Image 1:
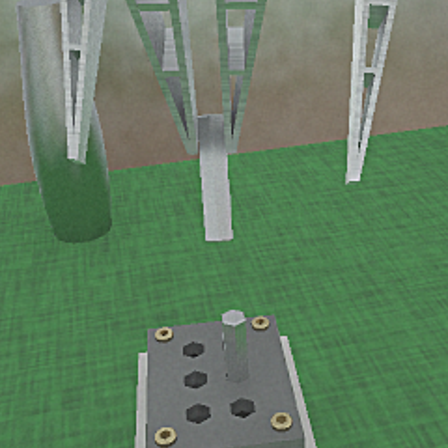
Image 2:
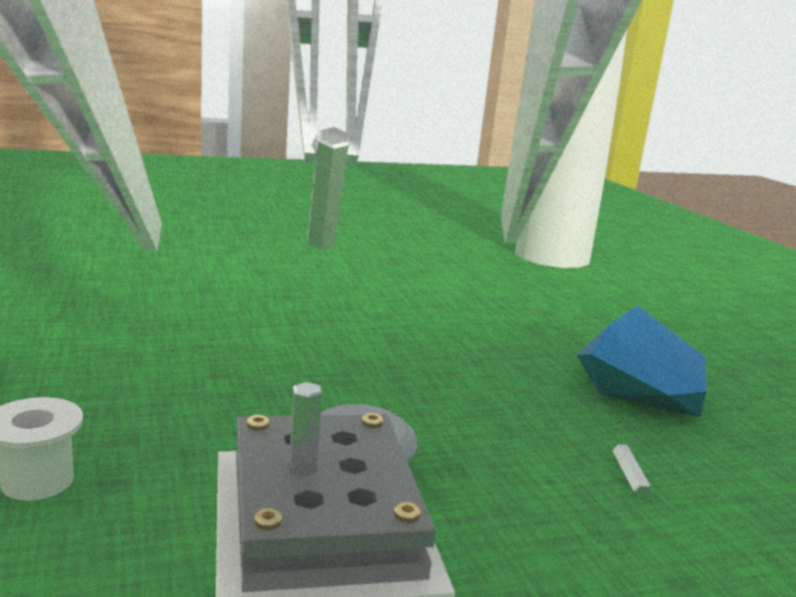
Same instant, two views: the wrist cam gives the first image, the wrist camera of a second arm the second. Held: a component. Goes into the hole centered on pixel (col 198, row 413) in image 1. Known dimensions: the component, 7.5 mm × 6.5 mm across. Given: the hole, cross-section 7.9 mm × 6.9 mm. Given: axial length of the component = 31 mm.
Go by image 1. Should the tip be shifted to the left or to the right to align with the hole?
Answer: left
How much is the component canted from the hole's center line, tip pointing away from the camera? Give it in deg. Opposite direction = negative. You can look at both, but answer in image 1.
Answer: -28
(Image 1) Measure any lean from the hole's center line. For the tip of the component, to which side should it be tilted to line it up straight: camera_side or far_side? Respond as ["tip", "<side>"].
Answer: ["tip", "far_side"]
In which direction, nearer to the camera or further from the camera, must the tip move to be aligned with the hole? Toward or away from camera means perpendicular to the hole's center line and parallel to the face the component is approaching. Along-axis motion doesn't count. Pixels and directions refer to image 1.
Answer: nearer
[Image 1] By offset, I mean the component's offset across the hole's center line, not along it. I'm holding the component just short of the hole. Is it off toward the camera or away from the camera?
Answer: It's off away from the camera.
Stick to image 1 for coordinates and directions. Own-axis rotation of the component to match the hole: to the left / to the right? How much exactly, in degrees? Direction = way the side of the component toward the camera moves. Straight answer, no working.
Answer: right, 6°
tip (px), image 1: [219, 241]
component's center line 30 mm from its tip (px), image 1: [210, 119]
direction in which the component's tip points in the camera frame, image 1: [0.07, 1.00, 0.01]
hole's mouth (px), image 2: [344, 438]
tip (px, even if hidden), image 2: [320, 241]
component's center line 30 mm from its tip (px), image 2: [333, 139]
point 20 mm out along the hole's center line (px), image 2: [350, 370]
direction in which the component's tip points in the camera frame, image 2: [-0.15, 0.66, 0.74]
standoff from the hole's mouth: 55.0 mm
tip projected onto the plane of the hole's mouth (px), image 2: [308, 441]
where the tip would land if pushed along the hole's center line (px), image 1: [232, 405]
